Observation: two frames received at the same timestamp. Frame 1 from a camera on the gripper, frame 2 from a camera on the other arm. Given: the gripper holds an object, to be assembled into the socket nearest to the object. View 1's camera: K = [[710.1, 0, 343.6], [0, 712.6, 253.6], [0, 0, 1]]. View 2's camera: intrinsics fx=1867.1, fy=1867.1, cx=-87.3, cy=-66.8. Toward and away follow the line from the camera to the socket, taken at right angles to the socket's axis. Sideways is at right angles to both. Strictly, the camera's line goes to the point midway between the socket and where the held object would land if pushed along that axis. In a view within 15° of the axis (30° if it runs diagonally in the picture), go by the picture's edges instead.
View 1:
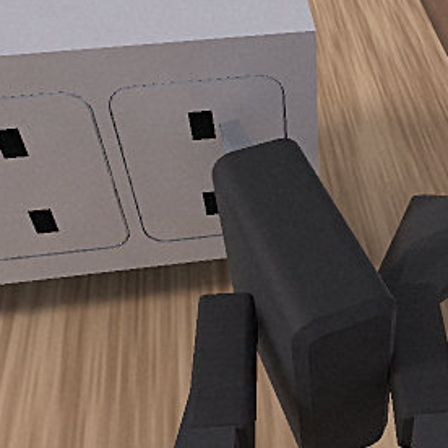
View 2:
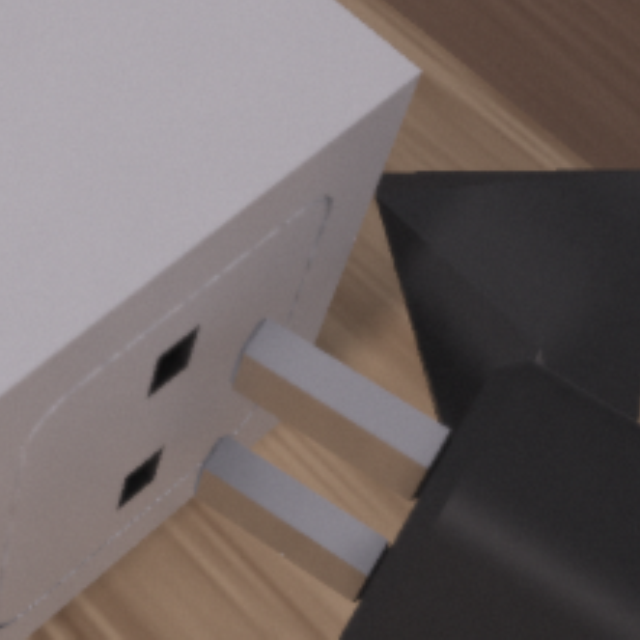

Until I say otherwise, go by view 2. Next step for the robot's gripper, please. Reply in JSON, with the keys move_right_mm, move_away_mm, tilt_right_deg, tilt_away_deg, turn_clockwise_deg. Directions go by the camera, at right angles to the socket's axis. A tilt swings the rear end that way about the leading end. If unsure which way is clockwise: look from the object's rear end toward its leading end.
{"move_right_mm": -5.1, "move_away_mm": -2.6, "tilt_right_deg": -13, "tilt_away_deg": -6, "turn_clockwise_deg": 1}
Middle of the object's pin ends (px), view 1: (235, 172)
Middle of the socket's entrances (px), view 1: (209, 166)
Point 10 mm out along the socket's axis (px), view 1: (210, 196)
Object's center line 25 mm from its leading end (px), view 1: (275, 249)
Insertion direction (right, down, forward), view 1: [-0.17, -0.72, 0.67]
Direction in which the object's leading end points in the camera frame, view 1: [-0.40, -0.68, 0.62]
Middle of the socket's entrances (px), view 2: (155, 423)
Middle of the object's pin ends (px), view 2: (224, 409)
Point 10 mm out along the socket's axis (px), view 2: (239, 509)
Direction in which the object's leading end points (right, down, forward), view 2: [-0.81, -0.47, 0.36]
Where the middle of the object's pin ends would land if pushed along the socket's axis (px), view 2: (201, 386)
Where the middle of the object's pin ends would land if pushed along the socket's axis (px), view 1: (235, 164)
